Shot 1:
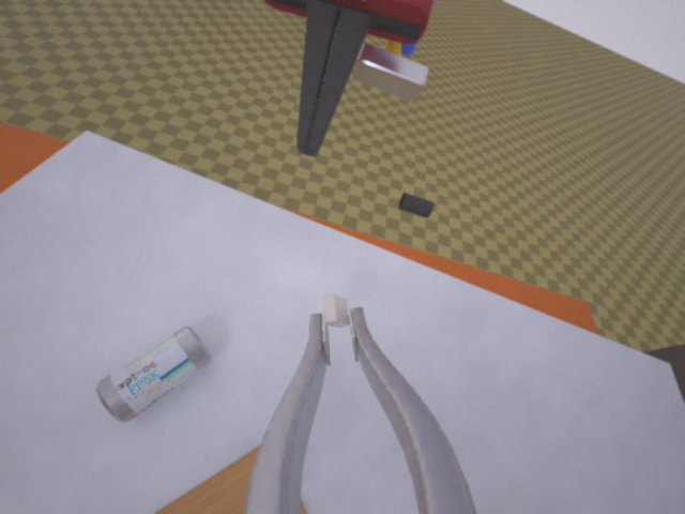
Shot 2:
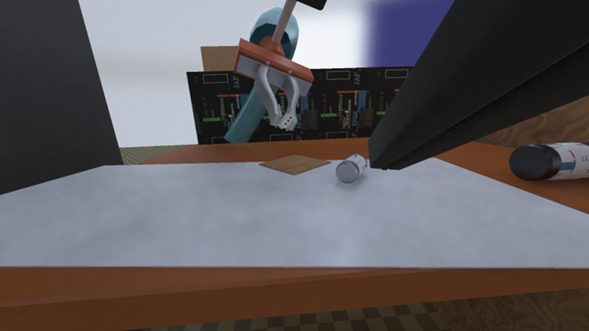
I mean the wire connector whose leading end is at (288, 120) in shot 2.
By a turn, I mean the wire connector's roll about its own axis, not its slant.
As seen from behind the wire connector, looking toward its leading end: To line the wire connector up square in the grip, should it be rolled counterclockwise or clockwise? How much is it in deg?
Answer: 27° clockwise

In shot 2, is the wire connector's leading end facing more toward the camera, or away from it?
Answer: Toward

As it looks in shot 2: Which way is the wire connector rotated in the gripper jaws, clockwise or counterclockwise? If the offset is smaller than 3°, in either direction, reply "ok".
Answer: Clockwise

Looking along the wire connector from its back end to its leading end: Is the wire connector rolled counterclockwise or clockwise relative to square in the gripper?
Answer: Counterclockwise
